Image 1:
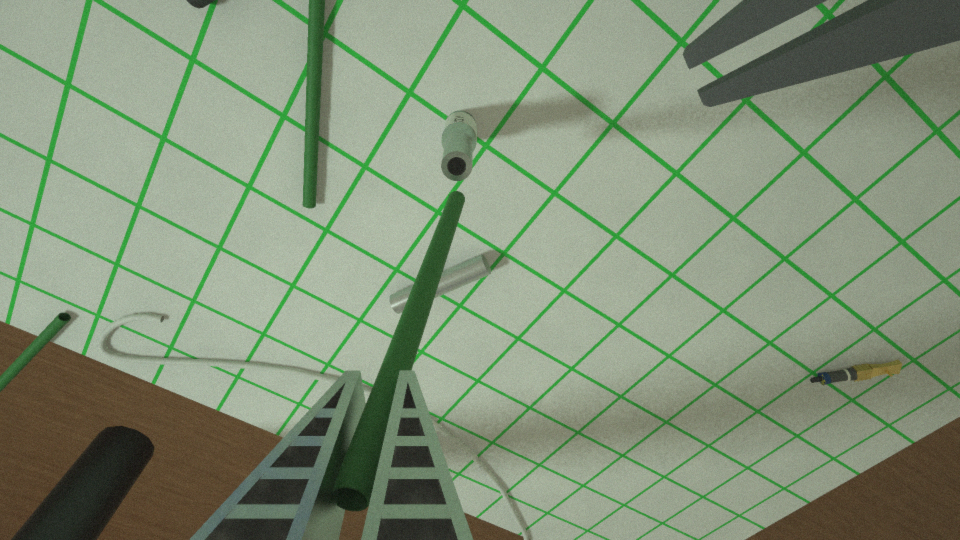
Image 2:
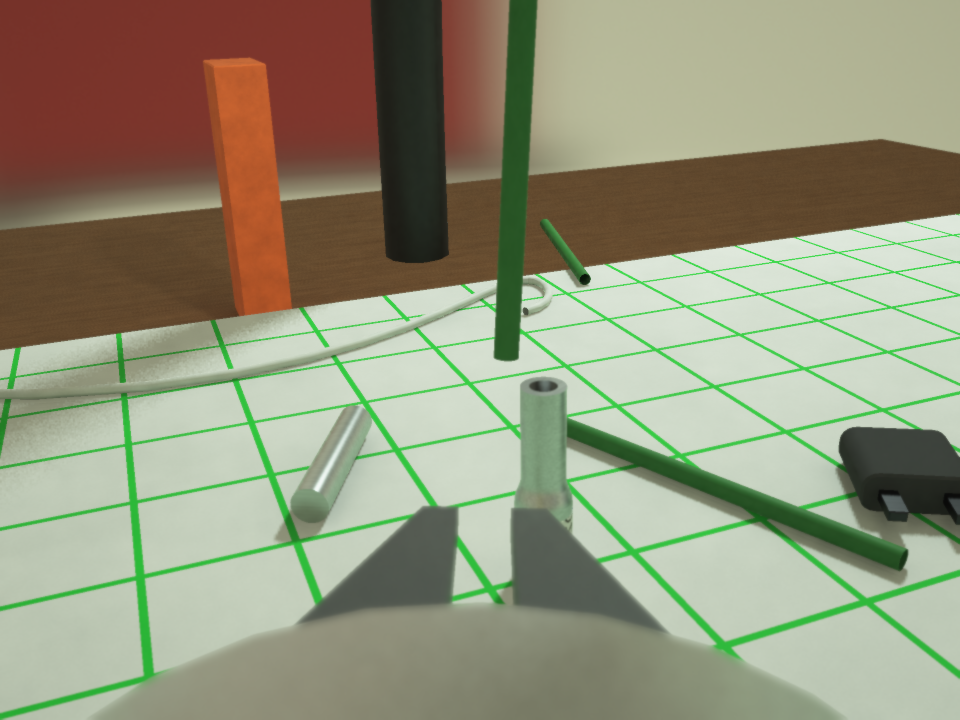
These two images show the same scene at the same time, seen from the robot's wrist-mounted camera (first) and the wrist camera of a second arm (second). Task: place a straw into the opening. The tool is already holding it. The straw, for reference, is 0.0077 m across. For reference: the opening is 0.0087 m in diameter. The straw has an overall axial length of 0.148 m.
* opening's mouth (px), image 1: (456, 166)
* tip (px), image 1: (456, 198)
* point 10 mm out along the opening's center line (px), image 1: (455, 174)
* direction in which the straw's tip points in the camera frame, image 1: [0.11, -0.50, 0.86]
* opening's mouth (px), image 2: (543, 386)
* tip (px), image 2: (506, 357)
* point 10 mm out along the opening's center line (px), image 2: (543, 355)
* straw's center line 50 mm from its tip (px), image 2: (514, 192)
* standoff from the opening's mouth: 7 mm
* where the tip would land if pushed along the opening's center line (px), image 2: (506, 377)
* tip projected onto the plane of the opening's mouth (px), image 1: (457, 193)

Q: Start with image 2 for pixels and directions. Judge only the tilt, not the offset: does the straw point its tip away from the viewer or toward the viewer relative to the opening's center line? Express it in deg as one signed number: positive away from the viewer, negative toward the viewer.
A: -5

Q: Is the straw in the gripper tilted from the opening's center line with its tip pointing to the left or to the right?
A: left

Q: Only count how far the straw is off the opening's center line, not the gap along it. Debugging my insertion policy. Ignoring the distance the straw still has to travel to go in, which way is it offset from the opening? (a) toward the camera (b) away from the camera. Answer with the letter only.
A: b

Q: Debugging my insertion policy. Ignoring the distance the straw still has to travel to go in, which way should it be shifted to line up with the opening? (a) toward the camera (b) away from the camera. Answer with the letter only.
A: a

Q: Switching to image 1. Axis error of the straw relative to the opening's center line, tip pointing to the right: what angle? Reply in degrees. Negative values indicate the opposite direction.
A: 6

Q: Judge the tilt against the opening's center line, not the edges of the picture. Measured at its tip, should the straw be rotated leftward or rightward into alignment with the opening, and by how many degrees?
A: Leftward, 6°
